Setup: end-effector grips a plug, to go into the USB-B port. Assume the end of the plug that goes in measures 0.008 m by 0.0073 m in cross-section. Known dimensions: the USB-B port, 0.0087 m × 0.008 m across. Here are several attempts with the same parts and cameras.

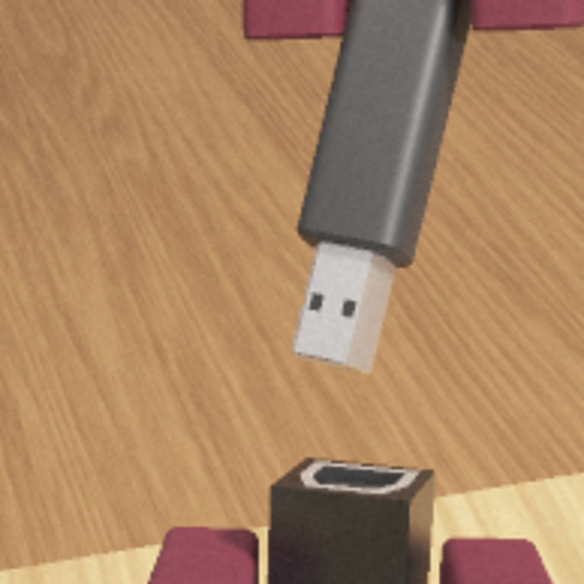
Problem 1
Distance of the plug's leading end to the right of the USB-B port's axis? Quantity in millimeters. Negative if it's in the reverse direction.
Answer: -3.4

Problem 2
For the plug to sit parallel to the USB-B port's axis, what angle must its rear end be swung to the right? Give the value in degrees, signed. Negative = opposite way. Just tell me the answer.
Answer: -11
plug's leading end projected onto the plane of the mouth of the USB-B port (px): [323, 458]
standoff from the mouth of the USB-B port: 10.3 mm

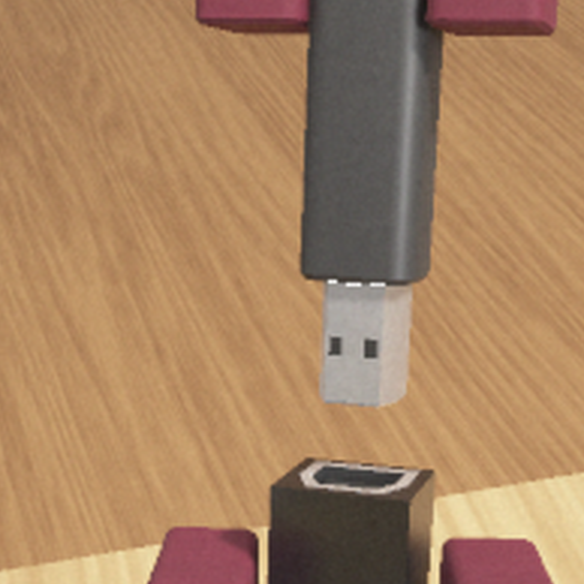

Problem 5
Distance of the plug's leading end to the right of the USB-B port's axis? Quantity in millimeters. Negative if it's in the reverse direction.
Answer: 0.0

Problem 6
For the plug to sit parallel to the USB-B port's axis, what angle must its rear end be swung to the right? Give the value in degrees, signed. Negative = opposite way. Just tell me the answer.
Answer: 0
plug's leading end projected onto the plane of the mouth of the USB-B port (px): [355, 478]
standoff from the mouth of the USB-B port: 8.1 mm

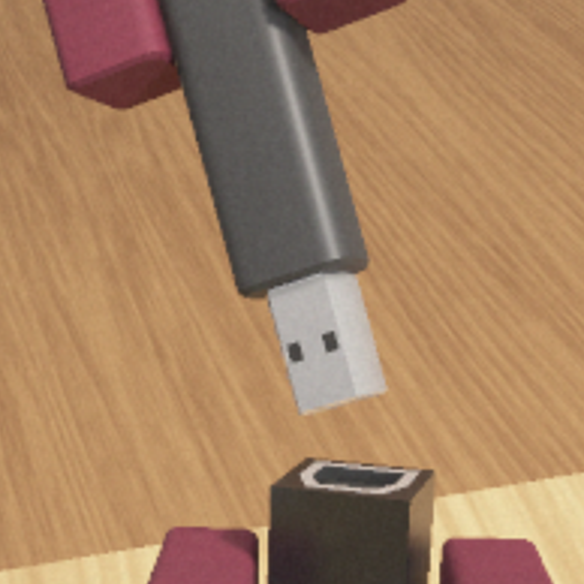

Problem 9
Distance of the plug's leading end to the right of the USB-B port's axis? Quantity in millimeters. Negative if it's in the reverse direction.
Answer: -1.9

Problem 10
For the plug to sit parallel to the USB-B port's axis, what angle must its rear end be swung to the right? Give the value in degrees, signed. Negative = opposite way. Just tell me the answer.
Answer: 18
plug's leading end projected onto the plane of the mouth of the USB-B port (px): [335, 495]
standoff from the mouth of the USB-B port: 8.8 mm

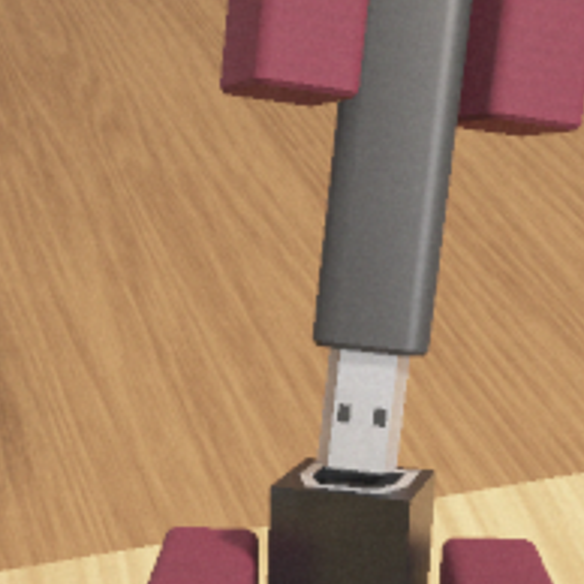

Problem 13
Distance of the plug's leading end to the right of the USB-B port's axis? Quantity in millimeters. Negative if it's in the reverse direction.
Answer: 0.0

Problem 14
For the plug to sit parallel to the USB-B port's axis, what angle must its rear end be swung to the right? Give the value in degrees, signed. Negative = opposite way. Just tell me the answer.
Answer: -4
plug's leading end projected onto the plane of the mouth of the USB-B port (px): [355, 477]
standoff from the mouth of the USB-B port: 1.1 mm

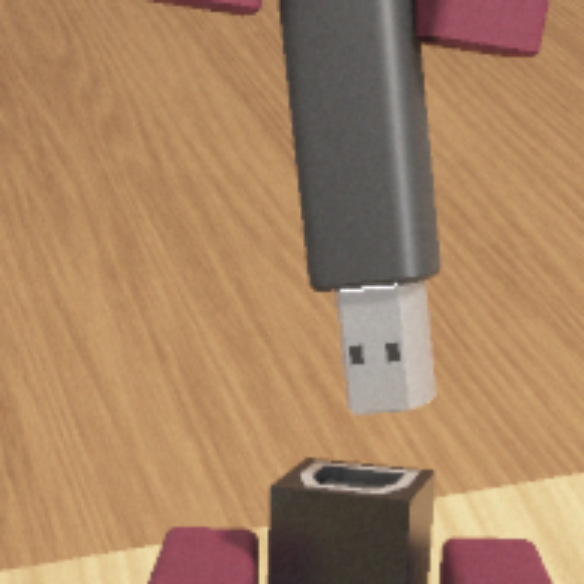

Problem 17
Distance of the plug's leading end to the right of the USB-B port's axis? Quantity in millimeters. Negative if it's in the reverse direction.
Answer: 2.9

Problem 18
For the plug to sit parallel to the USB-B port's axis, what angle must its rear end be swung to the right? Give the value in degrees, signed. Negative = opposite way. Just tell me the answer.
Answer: 9
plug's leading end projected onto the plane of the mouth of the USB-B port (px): [384, 488]
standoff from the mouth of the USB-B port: 8.2 mm

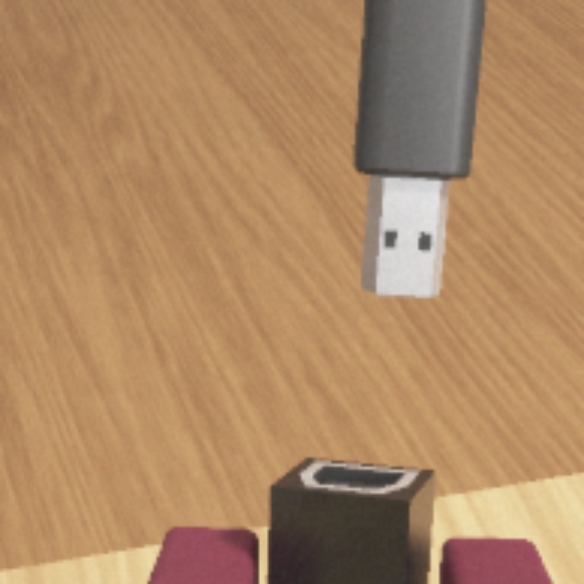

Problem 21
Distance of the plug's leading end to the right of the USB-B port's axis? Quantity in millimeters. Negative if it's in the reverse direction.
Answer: 3.6

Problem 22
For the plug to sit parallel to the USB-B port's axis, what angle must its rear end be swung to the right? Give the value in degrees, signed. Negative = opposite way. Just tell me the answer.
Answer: -2
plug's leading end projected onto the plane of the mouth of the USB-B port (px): [391, 460]
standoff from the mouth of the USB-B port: 17.9 mm

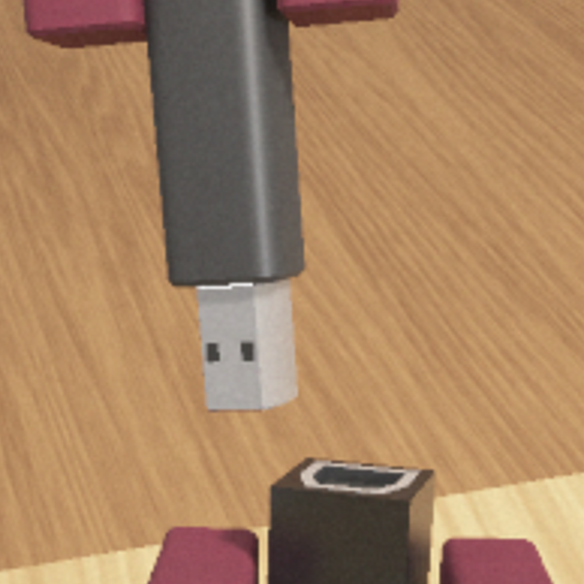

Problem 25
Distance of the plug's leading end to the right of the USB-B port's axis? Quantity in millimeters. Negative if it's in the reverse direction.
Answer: -11.0

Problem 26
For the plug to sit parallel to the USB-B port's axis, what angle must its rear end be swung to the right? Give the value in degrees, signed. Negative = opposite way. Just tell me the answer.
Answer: 6
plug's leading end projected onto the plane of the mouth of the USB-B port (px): [245, 484]
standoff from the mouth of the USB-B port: 8.0 mm

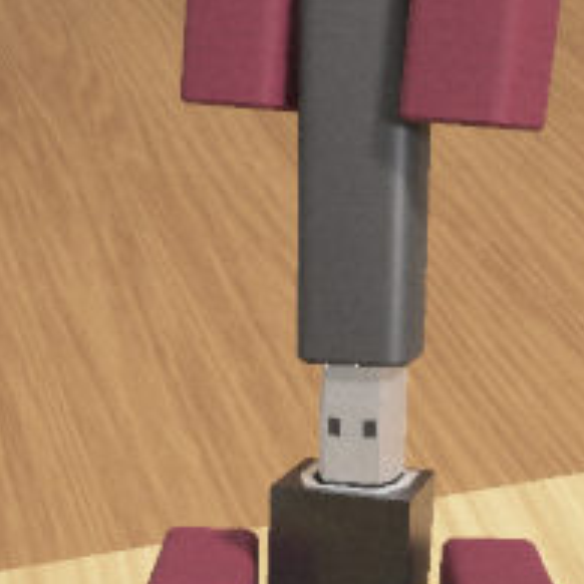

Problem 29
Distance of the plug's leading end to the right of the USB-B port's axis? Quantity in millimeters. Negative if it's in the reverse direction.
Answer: 0.3

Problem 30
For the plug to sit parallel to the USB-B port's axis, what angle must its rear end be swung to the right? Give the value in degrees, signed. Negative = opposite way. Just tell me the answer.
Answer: 2
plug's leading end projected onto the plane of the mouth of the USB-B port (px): [358, 478]
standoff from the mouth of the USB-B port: 0.3 mm
